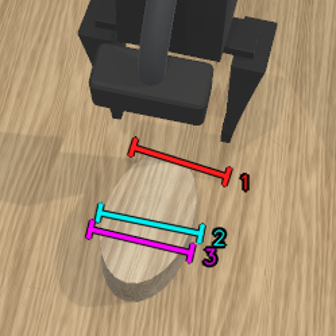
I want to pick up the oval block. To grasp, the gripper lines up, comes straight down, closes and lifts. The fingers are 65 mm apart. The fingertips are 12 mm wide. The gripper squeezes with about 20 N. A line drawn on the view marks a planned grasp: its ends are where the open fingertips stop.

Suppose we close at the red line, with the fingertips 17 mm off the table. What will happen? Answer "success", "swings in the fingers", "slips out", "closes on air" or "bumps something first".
slips out
